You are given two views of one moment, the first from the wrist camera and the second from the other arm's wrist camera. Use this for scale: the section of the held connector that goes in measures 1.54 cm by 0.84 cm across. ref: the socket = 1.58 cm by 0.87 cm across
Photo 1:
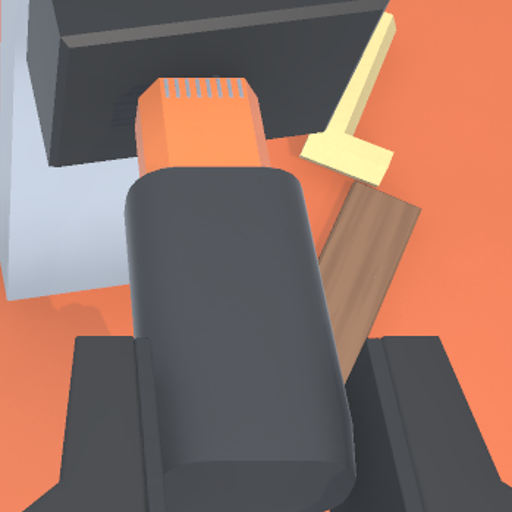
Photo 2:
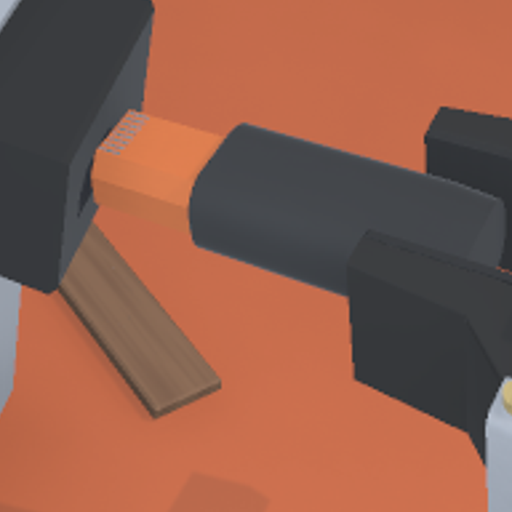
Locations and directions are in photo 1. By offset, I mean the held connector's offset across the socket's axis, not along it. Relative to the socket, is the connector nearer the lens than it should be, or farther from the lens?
Nearer

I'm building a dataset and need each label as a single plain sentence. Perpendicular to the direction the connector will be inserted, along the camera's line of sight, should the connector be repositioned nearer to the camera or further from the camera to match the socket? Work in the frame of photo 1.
It should be repositioned further from the camera.

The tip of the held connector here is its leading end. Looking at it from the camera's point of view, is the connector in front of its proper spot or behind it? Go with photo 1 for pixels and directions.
front

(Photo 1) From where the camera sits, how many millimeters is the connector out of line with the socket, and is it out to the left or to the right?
3.1 mm, to the right

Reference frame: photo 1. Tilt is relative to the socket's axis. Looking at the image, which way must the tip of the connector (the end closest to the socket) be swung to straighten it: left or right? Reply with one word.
left

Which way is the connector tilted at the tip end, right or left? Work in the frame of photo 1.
Right

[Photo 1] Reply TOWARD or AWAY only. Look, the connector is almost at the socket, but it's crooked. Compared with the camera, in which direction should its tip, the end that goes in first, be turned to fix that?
TOWARD

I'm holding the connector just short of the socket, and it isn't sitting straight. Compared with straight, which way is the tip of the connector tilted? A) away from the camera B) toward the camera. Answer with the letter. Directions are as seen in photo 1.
A
